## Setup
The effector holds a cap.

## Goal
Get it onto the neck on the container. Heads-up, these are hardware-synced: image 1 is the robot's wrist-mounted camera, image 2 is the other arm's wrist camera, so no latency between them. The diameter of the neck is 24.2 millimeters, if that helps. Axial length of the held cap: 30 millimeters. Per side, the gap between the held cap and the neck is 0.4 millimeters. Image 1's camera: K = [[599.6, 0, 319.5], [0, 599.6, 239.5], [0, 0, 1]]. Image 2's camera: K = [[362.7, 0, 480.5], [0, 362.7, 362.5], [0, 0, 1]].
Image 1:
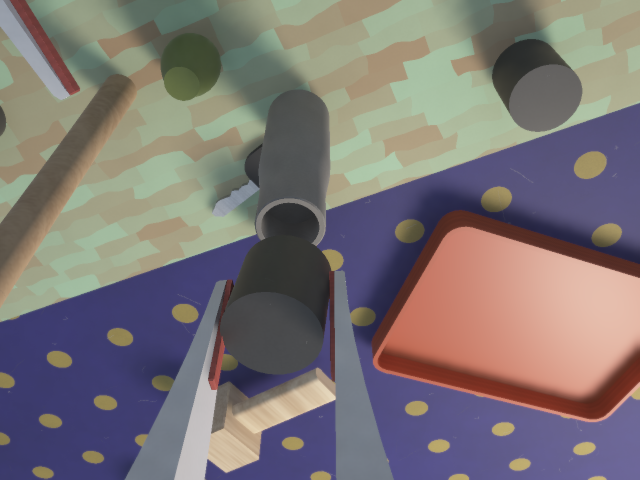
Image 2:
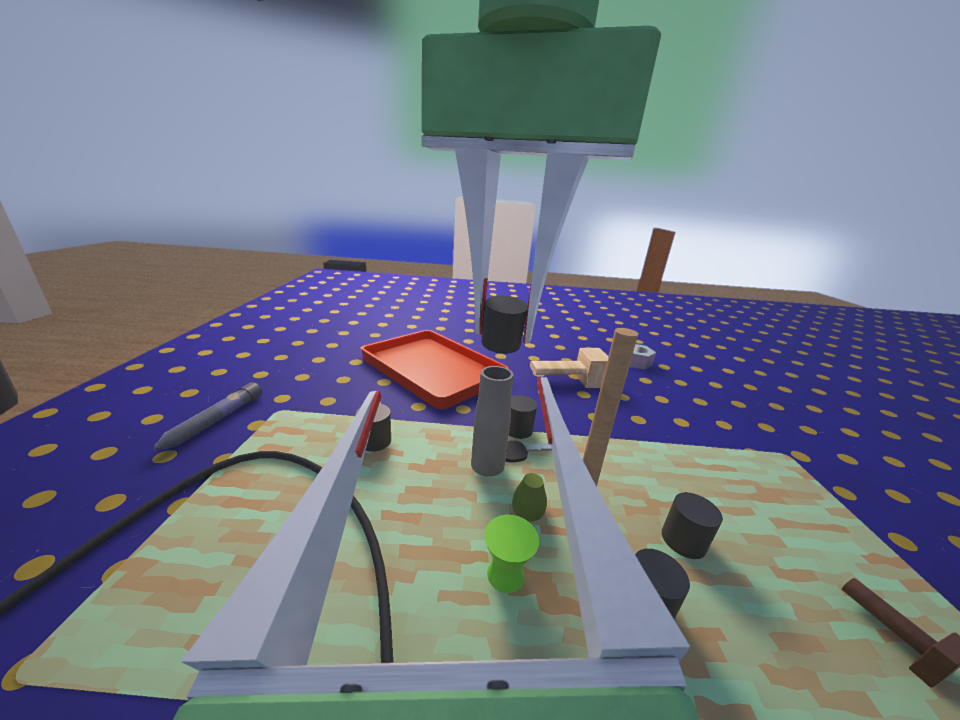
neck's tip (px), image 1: [290, 227]
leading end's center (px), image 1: [287, 273]
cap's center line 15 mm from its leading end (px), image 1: [279, 302]
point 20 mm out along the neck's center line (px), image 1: [287, 264]
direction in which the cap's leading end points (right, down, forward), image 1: [0.09, -0.50, 0.86]
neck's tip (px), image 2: [497, 373]
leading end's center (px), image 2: [500, 343]
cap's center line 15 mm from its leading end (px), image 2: [503, 324]
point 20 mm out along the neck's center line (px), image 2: [499, 347]
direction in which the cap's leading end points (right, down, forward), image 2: [-0.10, 0.83, 0.55]
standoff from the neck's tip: 22.9 mm
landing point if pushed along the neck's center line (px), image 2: [497, 372]
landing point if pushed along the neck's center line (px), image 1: [290, 230]

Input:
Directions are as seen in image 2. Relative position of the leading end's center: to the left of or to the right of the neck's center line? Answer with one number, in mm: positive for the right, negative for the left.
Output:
0.5

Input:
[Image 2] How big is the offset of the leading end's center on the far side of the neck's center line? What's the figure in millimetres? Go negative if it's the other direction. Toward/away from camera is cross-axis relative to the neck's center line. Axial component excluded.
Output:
1.4

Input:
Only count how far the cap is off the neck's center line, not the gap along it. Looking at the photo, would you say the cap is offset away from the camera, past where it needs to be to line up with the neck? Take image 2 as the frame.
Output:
Yes

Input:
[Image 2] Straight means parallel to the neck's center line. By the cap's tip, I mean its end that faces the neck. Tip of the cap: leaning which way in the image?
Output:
Left

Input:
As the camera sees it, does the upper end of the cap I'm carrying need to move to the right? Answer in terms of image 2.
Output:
No

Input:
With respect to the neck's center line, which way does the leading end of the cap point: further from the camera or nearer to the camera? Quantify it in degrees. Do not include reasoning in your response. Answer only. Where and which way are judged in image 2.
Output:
7.8° further

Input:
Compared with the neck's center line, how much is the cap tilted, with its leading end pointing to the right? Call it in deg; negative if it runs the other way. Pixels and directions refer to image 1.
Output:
5.7

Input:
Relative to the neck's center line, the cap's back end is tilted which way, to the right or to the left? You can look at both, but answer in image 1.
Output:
left
